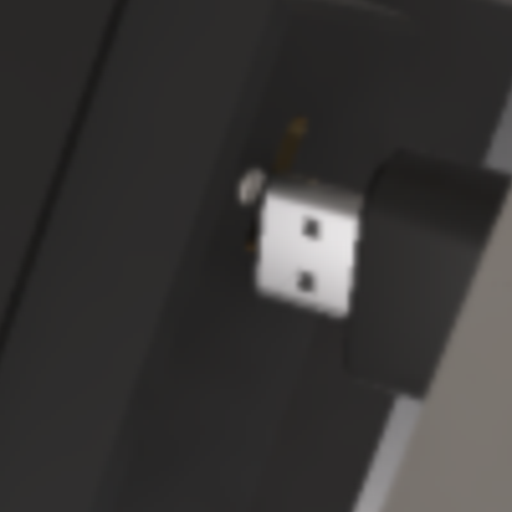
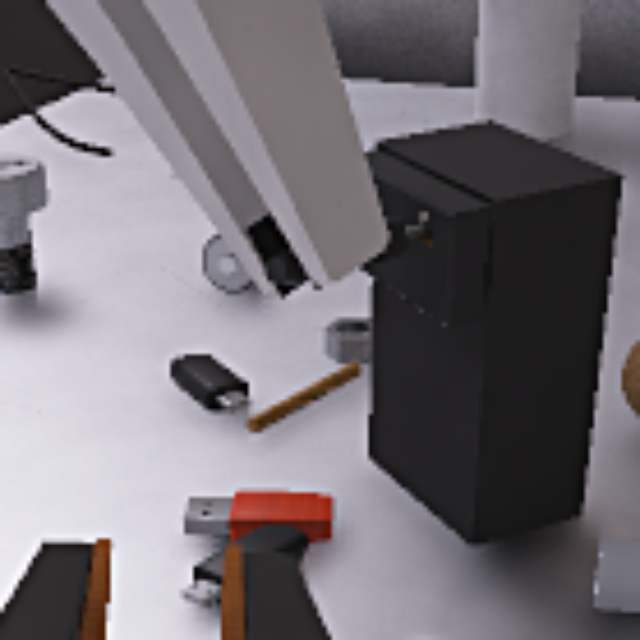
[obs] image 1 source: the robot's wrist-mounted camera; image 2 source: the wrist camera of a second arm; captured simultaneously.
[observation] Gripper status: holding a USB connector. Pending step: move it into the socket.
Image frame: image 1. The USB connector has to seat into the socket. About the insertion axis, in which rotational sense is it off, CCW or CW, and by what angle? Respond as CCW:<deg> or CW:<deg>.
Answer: CCW:23.1

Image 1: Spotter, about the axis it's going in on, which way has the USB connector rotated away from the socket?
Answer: Counterclockwise

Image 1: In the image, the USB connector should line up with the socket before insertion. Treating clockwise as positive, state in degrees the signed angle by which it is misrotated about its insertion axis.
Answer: -23.1°

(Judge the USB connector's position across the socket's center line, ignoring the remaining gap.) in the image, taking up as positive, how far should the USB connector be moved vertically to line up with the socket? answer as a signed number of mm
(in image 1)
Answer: +3 mm

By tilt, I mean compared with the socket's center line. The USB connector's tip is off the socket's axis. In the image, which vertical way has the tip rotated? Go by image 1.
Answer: Down

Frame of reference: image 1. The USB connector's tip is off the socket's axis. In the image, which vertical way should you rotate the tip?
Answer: Up

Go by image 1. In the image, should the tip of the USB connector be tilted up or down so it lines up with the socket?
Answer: up
